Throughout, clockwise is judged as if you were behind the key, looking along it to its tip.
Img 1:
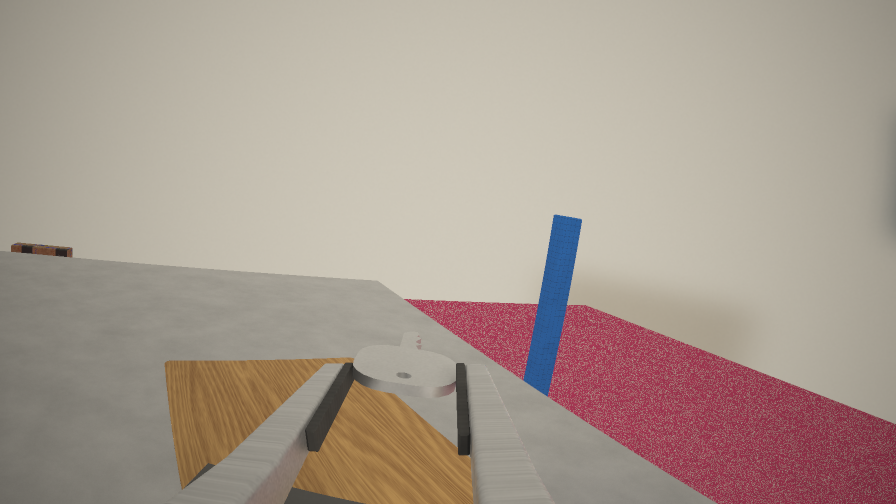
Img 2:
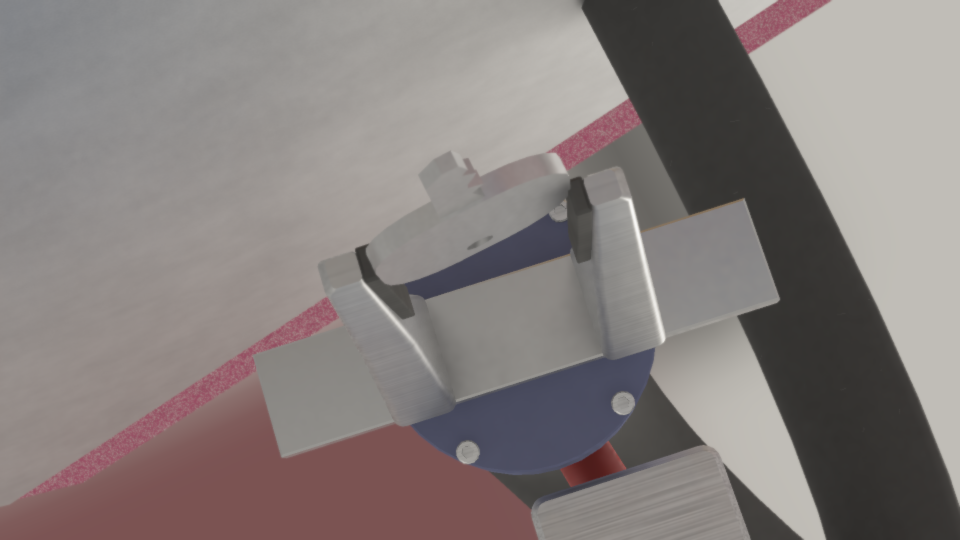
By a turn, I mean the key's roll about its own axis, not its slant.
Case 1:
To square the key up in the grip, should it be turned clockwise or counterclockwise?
counterclockwise

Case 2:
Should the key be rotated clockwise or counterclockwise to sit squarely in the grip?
counterclockwise
